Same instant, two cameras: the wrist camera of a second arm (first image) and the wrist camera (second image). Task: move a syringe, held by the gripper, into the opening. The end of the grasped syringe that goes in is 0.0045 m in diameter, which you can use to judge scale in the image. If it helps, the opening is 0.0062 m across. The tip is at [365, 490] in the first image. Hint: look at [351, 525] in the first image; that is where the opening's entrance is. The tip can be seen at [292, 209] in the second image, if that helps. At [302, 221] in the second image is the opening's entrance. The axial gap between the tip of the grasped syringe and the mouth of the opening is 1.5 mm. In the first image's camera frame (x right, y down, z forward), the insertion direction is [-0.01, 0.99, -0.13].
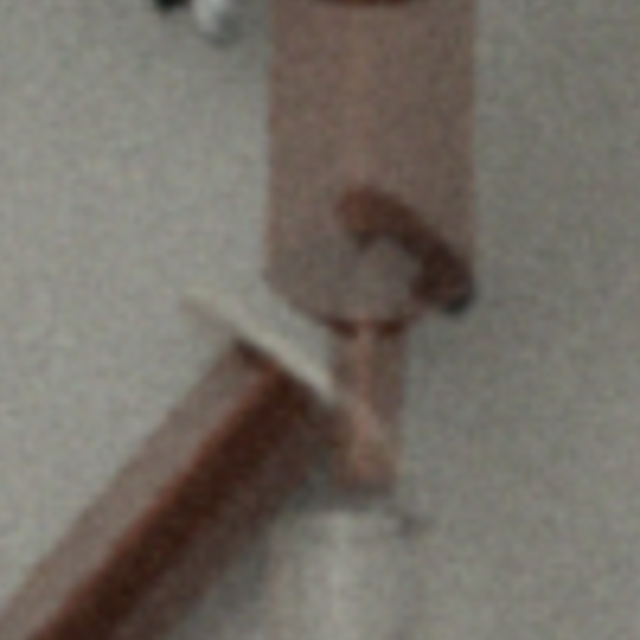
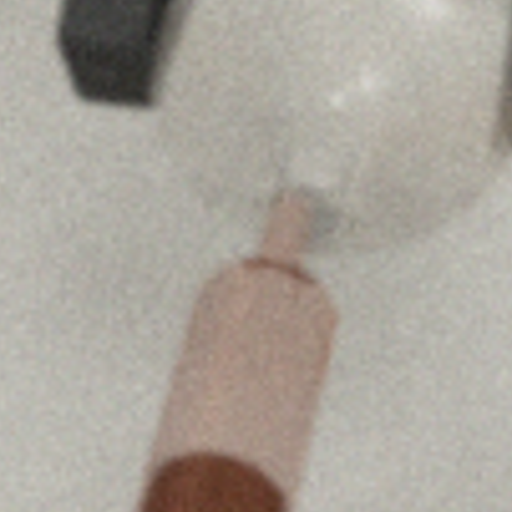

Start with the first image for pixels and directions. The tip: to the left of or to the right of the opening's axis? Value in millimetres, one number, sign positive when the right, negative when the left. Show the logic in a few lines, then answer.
Tip at [365, 490], opening at [351, 525]
Gap along the axis ≈ 1.5 mm
Pushed straight in, it lands at [365, 515]
Its miss has a component of 13.8 px to the right
Scale that way ≈ 17.39 px/mm
Offset = 13.8 / 17.39 = 0.8 mm
Answer: 0.8
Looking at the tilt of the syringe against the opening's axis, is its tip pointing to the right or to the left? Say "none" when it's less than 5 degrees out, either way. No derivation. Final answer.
none
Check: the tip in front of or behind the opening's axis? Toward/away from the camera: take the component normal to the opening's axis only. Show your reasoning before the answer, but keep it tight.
The first image: tip at [365, 490], opening at [351, 525]
The second image: tip at [292, 209], opening at [302, 221]
Let g be the gap along the axis, d the offset away from the first image's camera, and s the offset to the right in the first image
s ≈ 0.8 mm
In the first image it looks 2.0 mm out along the axis: 0.97 g - 0.24 d = 2.0
In the second image it looks -0.8 mm out along the axis: 0.6 g + 0.79 d + 0.11 s = -0.8
Solving: g = 1.5 mm, d = -2.3 mm
Answer: In front
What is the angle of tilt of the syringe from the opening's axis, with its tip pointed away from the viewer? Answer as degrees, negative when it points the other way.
-5
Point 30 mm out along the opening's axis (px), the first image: [355, 35]
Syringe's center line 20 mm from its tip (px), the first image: [369, 169]
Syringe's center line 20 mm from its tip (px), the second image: [251, 369]
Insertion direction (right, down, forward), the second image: [0.24, -0.72, 0.65]
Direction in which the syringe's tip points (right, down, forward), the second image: [0.25, -0.77, 0.59]
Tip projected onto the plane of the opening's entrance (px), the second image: [295, 200]
